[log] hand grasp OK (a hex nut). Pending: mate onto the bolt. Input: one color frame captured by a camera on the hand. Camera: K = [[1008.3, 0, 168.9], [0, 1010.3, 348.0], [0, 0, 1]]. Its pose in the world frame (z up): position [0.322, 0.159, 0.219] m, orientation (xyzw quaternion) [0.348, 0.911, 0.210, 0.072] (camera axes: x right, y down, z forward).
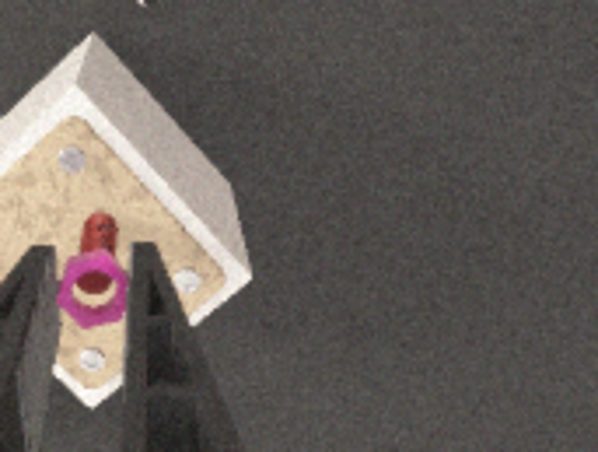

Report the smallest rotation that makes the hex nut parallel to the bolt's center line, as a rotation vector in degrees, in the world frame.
[-3, 9, 0]
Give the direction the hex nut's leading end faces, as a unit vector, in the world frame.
[0.16, 0.05, -0.99]
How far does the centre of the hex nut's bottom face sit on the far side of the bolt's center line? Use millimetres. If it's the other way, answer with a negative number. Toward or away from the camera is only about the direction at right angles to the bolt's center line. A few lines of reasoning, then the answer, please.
Leading end at (94, 284), bolt at (93, 277)
Gap along the axis ≈ 2.7 mm
Pushed straight on, it lands at (95, 277)
Its miss has a component of 0.3 px nearer to the camera
Scale that way ≈ 6.34 px/mm
Offset = 0.3 / 6.34 = 0.0 mm
=> 0.0
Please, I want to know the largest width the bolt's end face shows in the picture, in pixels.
39
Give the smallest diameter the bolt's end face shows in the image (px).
36
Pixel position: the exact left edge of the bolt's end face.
(74, 274)
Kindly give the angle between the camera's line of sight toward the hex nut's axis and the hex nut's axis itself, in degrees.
14
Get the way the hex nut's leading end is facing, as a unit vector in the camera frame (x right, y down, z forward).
[-0.10, -0.30, 0.95]
